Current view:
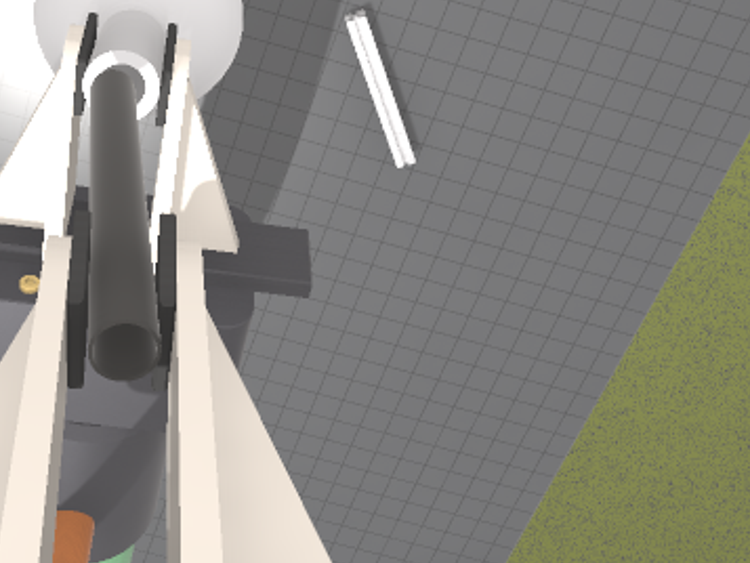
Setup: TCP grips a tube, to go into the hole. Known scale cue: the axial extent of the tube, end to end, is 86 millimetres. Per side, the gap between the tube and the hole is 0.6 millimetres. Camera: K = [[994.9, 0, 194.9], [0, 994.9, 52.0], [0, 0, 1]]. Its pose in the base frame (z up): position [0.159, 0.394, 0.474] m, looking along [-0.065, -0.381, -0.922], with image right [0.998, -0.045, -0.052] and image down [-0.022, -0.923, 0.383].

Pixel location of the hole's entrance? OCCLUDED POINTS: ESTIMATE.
[121, 86]
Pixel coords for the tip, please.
[112, 90]
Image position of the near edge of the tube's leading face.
[117, 70]
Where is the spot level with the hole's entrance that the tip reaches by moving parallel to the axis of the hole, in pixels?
[116, 76]
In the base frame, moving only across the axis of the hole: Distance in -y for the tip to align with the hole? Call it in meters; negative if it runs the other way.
0.002
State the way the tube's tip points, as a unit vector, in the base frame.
[-0.15, -0.04, -0.99]
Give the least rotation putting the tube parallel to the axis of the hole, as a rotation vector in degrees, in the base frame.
[-2, -6, 1]
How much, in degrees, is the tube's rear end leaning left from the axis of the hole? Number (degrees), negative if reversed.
-6.6
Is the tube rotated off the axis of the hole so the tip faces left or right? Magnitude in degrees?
Left, 6.6 degrees
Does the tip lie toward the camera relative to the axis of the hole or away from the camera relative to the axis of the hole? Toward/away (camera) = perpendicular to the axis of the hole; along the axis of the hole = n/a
Toward
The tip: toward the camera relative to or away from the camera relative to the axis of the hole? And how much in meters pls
Toward, 0.002 m
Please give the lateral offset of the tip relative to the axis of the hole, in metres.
0.002 m
